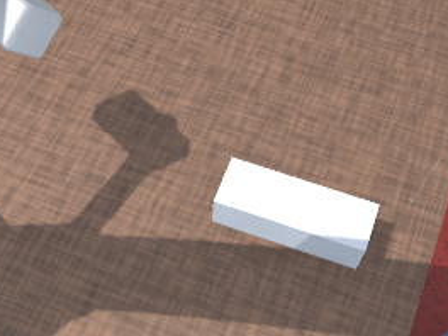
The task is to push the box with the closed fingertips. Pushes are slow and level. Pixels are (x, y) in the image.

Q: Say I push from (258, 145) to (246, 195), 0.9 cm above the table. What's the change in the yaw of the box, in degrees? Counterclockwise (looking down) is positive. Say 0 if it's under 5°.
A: 24
